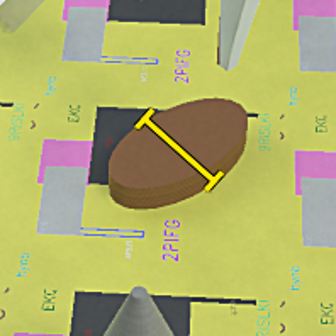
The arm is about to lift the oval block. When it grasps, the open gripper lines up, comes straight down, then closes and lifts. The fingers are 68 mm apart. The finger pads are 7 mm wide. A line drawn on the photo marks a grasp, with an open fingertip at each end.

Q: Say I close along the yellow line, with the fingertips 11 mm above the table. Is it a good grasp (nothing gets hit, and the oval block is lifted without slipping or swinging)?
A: Yes
